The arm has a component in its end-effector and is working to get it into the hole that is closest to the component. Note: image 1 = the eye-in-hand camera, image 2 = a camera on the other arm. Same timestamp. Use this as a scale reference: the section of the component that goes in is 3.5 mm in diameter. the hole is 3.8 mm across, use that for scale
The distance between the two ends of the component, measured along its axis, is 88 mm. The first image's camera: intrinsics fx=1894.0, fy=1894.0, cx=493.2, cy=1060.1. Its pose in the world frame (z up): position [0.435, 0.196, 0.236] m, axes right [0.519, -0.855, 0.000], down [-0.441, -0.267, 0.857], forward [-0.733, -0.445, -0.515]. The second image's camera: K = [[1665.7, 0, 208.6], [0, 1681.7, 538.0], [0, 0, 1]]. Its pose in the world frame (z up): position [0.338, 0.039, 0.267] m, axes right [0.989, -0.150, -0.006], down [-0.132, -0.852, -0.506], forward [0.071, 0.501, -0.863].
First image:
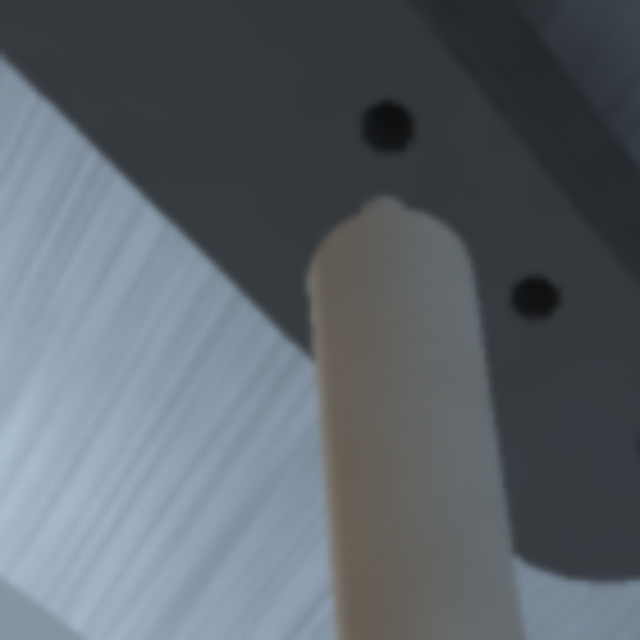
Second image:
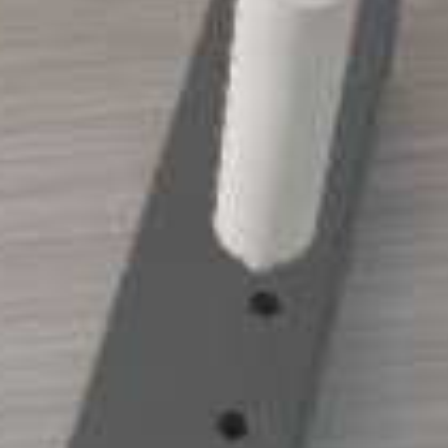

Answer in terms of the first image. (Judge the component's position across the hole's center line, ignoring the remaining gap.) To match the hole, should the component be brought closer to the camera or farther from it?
Closer

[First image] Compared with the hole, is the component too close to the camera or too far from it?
Too far

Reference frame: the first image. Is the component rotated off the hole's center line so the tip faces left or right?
left

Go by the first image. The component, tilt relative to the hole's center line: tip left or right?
left

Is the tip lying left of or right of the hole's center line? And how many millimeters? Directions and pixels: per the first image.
0.1 mm right
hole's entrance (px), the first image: [387, 127]
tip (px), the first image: [384, 218]
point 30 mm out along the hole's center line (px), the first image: [373, 417]
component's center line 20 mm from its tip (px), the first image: [405, 415]
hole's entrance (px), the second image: [265, 302]
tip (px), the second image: [260, 259]
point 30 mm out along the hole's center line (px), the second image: [272, 118]
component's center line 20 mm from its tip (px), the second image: [276, 144]
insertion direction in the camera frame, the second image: [0.01, 0.51, 0.86]
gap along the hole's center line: 8.6 mm
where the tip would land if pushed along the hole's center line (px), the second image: [258, 307]
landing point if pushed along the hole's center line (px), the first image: [387, 142]

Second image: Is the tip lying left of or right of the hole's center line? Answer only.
left
